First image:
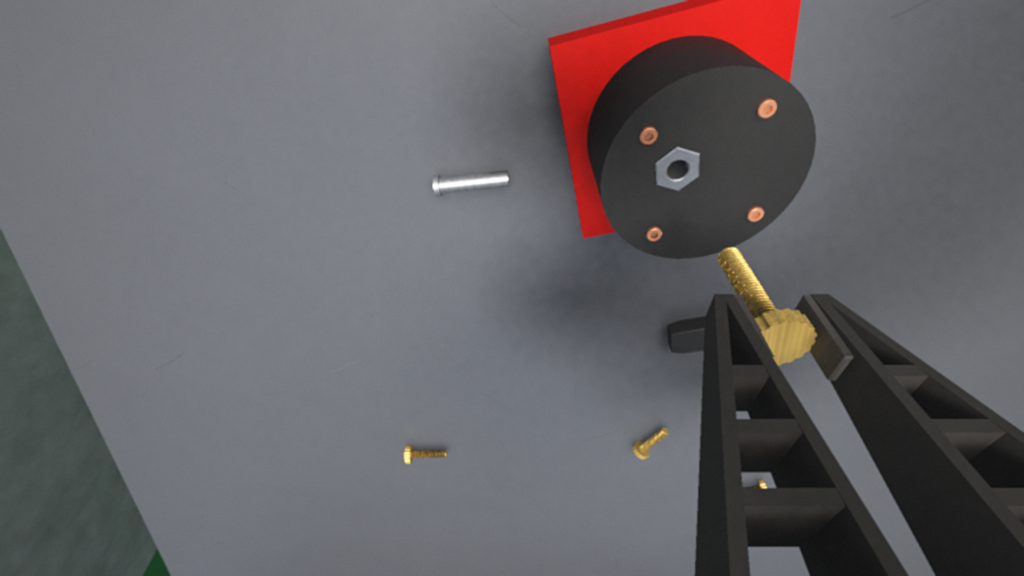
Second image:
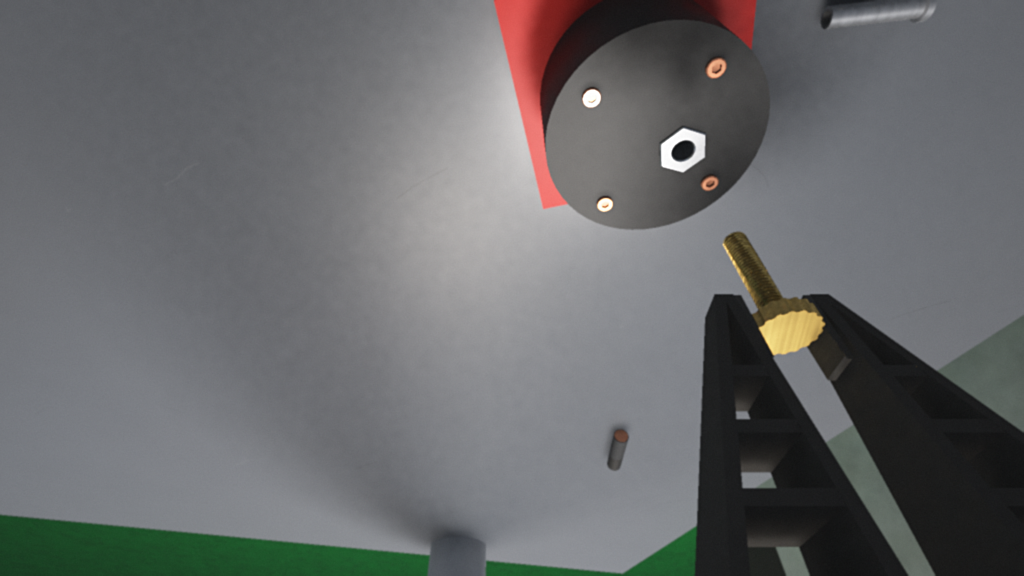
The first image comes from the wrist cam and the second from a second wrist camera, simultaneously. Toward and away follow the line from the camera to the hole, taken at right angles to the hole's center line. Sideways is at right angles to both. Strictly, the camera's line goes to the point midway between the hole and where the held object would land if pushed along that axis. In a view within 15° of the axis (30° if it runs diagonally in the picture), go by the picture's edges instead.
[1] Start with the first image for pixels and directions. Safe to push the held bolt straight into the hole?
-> Yes. It's lined up and straight, so push it straight in.
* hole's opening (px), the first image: (678, 170)
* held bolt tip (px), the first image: (728, 255)
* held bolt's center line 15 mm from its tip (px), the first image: (754, 299)
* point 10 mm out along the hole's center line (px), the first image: (687, 186)
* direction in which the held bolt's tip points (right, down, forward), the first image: [0.00, -0.65, 0.76]
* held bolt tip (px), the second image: (734, 239)
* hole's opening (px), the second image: (683, 151)
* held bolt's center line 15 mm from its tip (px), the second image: (760, 286)
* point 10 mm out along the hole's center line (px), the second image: (693, 168)
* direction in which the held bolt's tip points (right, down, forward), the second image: [0.00, -0.69, 0.73]
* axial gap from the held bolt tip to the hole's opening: 42 mm
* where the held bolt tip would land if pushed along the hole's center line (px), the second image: (683, 150)
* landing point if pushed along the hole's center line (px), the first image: (677, 171)
